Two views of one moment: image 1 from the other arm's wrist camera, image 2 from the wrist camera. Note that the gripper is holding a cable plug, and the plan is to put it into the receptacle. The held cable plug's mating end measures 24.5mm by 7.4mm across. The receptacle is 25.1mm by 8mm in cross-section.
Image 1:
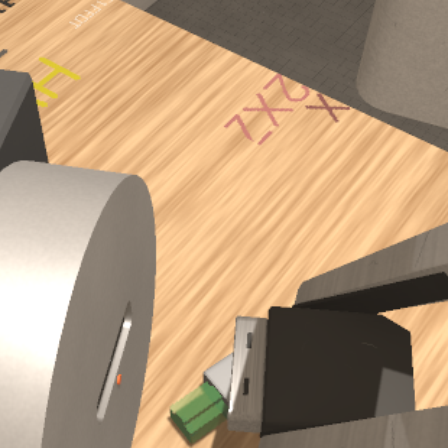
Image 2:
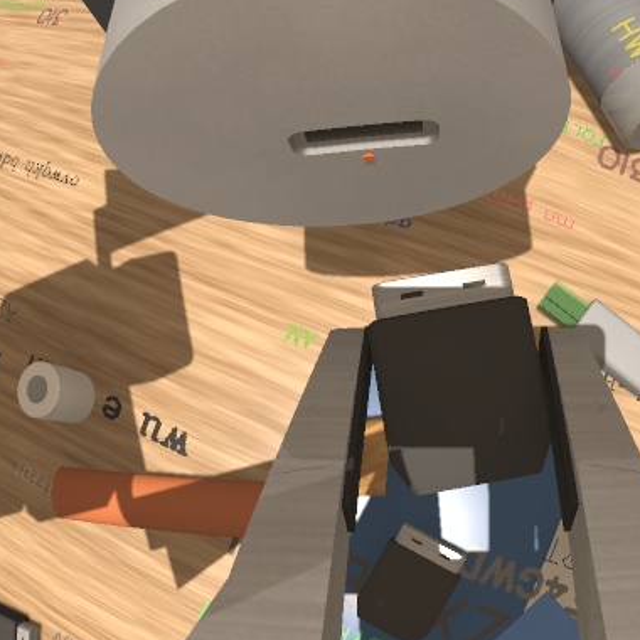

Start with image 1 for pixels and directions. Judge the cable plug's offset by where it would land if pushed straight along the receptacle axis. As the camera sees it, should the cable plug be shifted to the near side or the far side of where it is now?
the near side

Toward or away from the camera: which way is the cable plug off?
Away from the camera

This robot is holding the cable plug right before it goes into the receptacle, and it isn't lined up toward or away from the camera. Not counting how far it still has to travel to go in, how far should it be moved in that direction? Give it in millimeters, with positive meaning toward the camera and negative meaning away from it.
+19 mm

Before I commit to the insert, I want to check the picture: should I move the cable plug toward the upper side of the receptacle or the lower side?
Move it toward the lower side in the picture.

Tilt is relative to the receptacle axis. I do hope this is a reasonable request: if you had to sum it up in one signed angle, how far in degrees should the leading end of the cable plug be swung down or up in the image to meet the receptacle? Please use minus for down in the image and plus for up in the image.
+5°

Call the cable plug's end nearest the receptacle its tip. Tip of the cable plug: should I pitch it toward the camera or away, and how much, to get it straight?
Away, 4°

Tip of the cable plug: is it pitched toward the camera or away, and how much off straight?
Toward, 4°

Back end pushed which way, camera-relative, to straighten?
Toward the camera.
